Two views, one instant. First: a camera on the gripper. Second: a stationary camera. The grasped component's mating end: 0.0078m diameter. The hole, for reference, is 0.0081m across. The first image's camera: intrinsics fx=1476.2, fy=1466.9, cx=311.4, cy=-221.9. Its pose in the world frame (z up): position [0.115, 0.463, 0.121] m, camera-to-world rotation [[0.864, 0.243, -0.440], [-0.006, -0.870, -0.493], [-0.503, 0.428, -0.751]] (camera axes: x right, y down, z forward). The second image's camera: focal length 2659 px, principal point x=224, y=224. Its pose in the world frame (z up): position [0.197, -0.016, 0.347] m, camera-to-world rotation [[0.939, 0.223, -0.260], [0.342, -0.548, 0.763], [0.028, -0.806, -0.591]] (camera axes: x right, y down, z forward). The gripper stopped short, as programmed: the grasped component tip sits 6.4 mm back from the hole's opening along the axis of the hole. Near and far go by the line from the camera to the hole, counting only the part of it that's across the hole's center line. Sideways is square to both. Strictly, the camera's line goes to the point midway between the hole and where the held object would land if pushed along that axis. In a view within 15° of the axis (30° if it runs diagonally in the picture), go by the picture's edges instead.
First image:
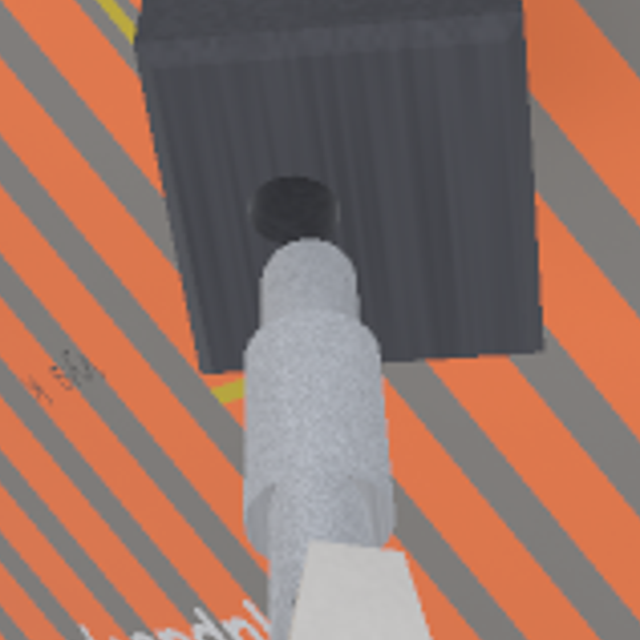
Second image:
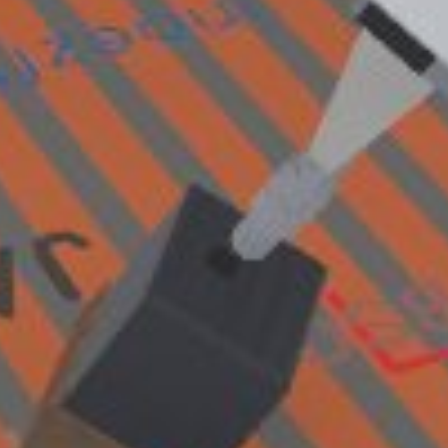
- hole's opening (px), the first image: x=294, y=211
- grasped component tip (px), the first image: x=308, y=268
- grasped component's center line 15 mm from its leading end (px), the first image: x=315, y=420
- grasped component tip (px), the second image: x=246, y=246
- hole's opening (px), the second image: x=223, y=262
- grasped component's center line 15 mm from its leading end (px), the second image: x=290, y=199
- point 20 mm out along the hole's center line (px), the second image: x=277, y=195
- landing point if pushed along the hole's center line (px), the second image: x=229, y=267
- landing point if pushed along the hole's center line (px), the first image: x=310, y=214
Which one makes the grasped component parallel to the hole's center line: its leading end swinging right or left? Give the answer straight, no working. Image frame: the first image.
right
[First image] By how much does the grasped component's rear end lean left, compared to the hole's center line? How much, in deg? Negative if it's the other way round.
-3
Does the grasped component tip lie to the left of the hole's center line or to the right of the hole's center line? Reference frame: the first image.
right
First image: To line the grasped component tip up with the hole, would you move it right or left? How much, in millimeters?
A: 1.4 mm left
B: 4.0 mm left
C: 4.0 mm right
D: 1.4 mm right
A
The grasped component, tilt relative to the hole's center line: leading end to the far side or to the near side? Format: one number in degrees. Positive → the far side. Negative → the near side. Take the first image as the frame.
-1
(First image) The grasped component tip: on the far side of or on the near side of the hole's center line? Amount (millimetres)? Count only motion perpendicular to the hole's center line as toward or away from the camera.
far side, 0.3 mm
